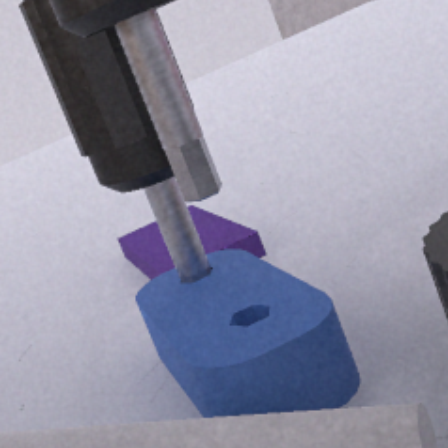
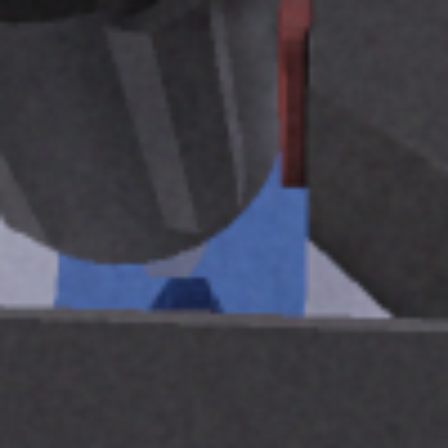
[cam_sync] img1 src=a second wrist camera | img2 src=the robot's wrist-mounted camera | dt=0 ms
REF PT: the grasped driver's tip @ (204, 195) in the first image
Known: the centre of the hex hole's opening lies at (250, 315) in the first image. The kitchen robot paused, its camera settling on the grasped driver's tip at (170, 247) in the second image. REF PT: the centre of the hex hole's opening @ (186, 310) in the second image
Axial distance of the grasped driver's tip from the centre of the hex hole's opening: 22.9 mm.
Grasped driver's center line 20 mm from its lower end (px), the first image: (161, 86)
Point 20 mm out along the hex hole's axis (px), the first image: (209, 211)
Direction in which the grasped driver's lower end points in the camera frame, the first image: [0.38, 0.92, 0.13]
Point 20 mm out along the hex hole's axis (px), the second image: (169, 256)
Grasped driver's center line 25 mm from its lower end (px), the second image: (142, 157)
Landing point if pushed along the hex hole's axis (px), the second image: (189, 309)
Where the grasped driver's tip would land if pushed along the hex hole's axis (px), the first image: (251, 314)
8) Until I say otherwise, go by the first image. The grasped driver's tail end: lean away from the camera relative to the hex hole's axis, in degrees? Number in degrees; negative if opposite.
0
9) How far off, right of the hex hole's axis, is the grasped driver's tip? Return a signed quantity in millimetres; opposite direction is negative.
0.3
